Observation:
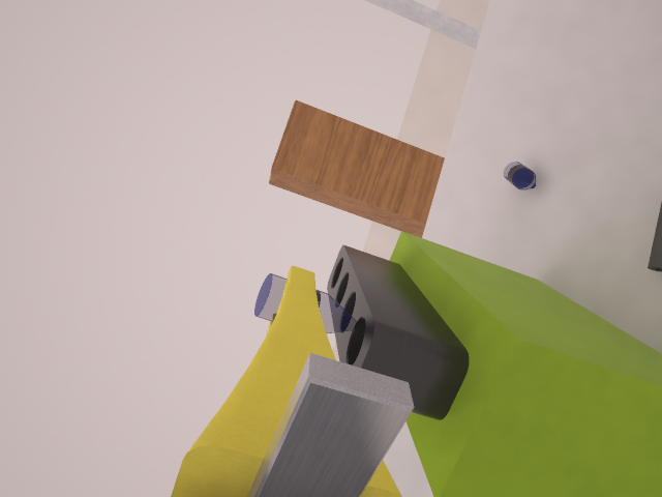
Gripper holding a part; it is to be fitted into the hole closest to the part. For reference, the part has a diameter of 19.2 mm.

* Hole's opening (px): (355, 341)
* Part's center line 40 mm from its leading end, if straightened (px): (270, 298)
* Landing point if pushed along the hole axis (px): (355, 325)
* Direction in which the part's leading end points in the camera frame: [0.88, 0.35, 0.33]
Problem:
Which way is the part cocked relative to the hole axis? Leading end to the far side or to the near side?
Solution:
Far side
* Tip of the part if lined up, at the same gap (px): (354, 341)
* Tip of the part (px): (354, 325)
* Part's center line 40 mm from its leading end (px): (273, 298)
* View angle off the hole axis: 75°
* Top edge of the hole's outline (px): (362, 317)
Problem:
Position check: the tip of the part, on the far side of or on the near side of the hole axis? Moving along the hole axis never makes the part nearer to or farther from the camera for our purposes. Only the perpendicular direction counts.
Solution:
Far side
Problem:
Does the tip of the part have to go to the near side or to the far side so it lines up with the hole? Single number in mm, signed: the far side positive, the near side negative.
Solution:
-8.1
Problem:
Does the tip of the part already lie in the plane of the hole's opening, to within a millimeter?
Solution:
Yes
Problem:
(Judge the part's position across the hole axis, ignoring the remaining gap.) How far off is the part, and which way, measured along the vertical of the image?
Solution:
6.5 mm toward the top
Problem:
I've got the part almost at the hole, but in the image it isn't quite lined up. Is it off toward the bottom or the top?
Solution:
top
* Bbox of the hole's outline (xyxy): [346, 317, 365, 365]
